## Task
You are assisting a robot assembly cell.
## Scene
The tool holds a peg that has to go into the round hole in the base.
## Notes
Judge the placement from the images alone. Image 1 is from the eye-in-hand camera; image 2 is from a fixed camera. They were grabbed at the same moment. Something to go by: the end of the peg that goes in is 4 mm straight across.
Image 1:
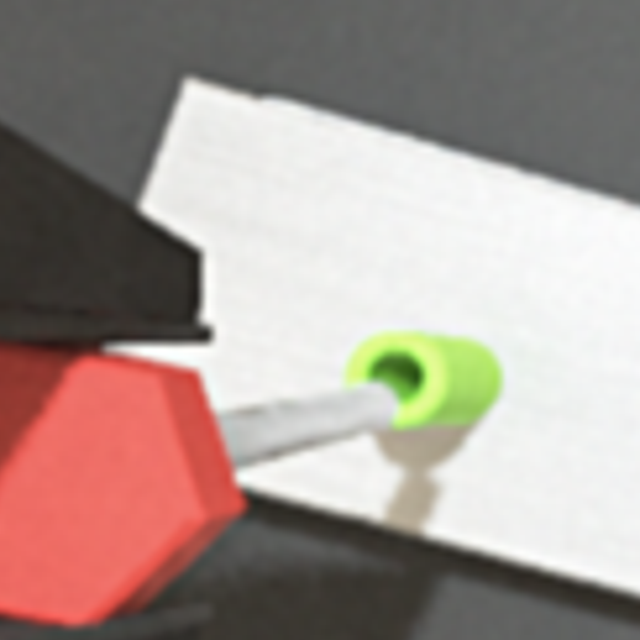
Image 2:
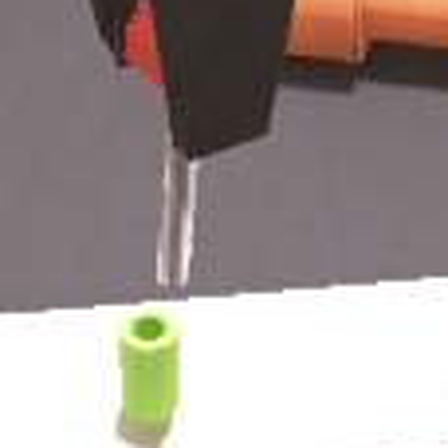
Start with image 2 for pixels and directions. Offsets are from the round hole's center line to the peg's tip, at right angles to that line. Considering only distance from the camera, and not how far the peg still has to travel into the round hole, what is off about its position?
It is too close to the camera

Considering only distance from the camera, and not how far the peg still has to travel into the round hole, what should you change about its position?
Move it farther from the camera

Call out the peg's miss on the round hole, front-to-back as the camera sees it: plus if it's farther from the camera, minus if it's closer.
-1 mm

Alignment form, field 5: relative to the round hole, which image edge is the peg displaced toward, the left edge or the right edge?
Right edge

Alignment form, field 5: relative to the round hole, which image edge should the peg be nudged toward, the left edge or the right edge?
Left edge

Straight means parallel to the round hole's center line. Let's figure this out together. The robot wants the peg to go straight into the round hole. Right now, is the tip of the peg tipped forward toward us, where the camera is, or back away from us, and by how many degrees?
Back away from us, 4 degrees.

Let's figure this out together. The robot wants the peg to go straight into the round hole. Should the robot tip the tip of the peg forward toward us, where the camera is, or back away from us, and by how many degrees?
Forward toward us, 4 degrees.

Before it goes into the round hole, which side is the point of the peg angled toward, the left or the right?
It's angled toward the left.

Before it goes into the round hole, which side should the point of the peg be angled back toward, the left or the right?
It should be angled back toward the right.

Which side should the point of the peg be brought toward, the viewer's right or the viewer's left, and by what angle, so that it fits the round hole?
The viewer's right, 4°
